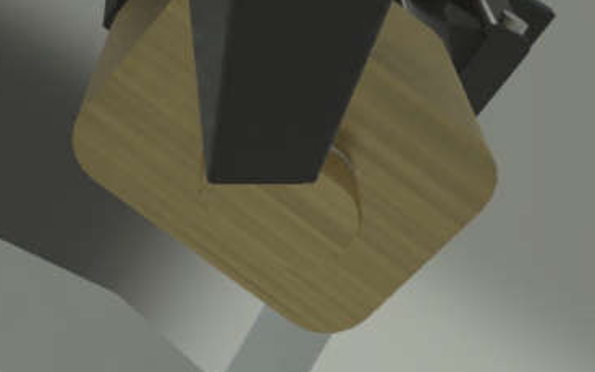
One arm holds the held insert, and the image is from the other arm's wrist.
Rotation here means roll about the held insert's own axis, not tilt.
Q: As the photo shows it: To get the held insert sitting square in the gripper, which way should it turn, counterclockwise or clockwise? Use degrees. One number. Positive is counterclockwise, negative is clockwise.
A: 7
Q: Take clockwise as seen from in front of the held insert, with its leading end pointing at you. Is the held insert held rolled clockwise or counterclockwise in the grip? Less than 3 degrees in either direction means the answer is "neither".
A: clockwise
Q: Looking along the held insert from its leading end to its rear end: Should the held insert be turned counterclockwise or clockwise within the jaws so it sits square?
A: counterclockwise
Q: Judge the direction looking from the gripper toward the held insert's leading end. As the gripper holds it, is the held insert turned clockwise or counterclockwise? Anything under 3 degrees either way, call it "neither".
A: counterclockwise
